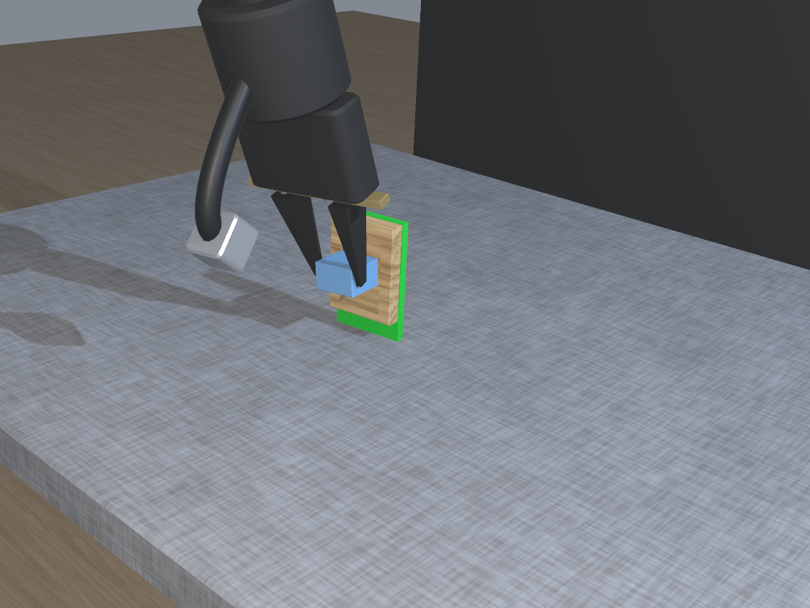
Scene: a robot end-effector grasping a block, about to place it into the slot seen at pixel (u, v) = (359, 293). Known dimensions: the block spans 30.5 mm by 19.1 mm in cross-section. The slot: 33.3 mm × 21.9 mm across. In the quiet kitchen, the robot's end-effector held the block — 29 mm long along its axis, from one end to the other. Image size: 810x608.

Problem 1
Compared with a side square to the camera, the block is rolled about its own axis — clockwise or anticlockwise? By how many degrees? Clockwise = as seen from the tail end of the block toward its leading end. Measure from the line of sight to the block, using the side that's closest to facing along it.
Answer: 30° clockwise
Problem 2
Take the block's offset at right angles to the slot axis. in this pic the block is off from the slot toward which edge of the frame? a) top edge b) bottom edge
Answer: a
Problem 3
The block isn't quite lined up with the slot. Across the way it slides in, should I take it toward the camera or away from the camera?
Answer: away
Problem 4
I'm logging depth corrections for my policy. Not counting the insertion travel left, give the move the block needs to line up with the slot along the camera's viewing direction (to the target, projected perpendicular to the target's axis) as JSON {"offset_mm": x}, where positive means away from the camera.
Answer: {"offset_mm": 11.4}
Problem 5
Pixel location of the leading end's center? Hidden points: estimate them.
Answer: (360, 267)
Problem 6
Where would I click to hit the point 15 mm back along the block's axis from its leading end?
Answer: (346, 273)
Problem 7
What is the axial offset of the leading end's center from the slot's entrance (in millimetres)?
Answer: 0.2
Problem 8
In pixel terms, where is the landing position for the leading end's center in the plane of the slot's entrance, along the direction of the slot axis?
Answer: (360, 267)
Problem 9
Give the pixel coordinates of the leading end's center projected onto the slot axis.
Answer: (359, 293)
